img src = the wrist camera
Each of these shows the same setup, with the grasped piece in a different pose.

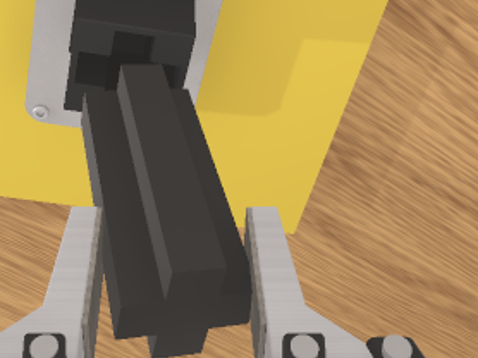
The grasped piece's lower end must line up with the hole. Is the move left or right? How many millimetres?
2.5 mm left
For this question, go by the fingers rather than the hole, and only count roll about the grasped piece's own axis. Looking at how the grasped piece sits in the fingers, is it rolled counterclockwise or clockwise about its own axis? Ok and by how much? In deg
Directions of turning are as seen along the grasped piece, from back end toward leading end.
9° clockwise
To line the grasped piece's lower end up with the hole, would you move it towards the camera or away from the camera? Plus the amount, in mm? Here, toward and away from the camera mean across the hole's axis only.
3.3 mm towards
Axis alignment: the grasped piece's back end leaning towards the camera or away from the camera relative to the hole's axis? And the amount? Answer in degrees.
1° away
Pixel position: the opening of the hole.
(127, 74)

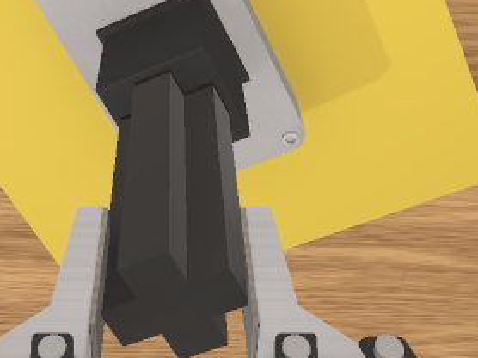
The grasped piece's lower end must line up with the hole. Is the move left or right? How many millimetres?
0.0 mm
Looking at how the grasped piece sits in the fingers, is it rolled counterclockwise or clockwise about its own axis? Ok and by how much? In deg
25° counterclockwise
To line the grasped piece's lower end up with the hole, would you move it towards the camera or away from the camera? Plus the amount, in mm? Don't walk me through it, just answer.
0.1 mm away
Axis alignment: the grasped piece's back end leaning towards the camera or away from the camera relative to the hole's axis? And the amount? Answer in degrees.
0°
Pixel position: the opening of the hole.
(174, 114)

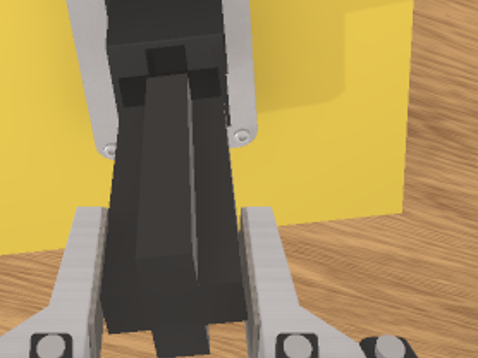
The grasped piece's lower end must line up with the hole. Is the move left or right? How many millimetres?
0.6 mm left
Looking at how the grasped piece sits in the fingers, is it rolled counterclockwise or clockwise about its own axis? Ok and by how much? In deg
8° counterclockwise
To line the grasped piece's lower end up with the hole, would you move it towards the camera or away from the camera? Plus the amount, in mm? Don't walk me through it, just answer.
3.3 mm towards
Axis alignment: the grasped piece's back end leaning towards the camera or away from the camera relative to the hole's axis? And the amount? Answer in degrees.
2° towards
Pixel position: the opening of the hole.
(170, 88)

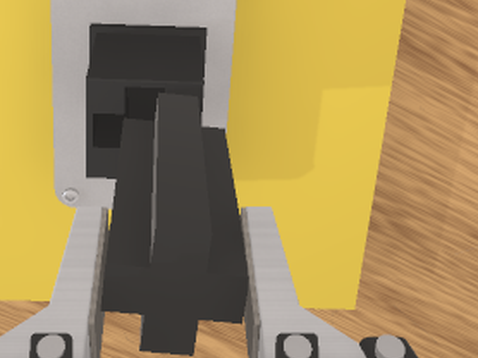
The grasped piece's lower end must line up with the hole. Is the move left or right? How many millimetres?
7.7 mm left
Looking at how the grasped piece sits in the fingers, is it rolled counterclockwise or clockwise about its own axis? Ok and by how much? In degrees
7° clockwise
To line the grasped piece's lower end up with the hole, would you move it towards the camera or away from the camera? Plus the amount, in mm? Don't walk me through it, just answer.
1.1 mm towards
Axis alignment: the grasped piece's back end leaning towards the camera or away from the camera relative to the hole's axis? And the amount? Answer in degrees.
5° towards
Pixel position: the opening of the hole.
(143, 132)

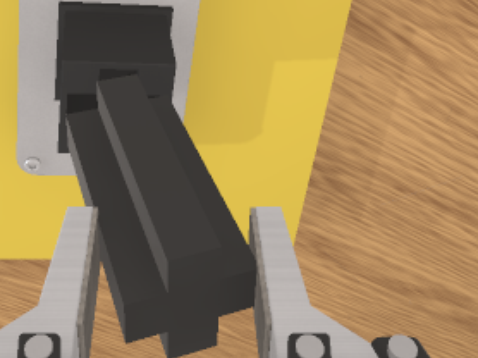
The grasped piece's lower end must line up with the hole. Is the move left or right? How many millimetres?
0.6 mm left
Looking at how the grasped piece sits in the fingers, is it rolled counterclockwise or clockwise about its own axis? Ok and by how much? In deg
0°
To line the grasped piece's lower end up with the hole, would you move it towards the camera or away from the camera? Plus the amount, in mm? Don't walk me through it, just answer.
5.6 mm away
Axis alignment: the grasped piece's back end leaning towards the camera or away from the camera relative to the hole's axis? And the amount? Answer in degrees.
1° away
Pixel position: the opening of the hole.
(115, 110)

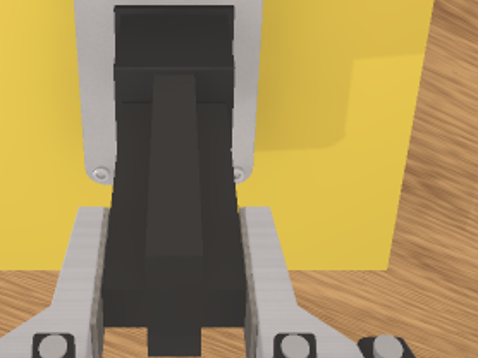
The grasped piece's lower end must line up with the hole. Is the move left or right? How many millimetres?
0.0 mm
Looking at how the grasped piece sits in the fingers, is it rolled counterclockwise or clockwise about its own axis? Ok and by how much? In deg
0°
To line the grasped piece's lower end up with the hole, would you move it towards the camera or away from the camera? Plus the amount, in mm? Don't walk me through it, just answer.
0.0 mm
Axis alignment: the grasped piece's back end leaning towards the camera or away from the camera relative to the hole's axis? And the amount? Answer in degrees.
0°
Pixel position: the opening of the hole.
(174, 118)

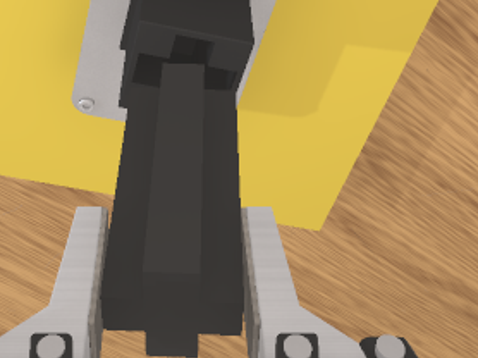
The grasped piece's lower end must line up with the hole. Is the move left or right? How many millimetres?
0.0 mm
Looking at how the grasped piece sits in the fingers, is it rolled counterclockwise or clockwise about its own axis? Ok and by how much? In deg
0°
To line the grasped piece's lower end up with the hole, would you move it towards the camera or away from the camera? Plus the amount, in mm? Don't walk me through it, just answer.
0.0 mm
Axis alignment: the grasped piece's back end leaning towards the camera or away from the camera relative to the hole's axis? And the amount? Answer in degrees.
0°
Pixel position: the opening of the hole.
(183, 77)

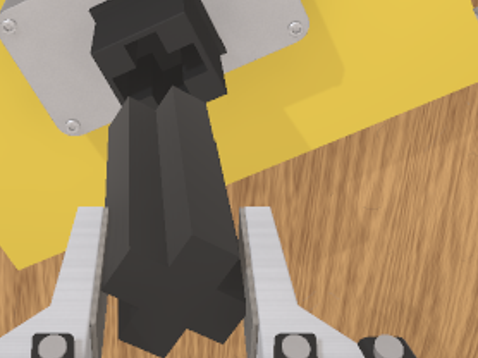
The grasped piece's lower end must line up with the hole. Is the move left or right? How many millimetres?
0.3 mm left
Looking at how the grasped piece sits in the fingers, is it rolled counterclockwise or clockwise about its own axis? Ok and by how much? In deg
31° clockwise
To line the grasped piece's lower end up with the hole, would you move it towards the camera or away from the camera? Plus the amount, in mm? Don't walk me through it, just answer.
1.9 mm towards
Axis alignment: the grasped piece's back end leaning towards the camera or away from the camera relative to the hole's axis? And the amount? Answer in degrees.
4° towards
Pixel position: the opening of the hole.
(160, 74)
